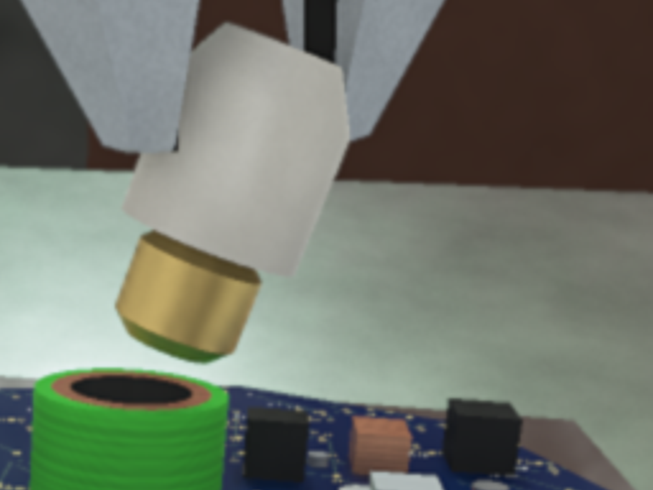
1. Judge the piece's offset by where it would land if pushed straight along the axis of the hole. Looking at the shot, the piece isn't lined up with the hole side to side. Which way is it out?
Right

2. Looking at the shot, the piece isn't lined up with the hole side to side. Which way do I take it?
Left

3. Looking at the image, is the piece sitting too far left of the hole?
No

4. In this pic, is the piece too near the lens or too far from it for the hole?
Too near

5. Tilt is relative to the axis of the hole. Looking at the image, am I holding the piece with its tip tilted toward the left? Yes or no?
Yes
